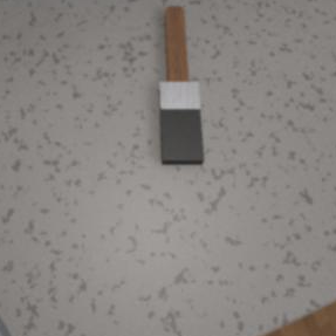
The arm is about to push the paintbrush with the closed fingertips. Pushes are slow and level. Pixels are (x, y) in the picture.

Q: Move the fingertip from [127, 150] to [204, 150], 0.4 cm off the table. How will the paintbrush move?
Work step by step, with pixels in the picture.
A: In the picture, it goes mostly right.
The center of mass is at [178, 88].
The push's line passes below the center of mass.
Pushing right, below the center of mass, turns it counterclockwise.
Answer: It slides, and turns counterclockwise by about 25° (seen from above).
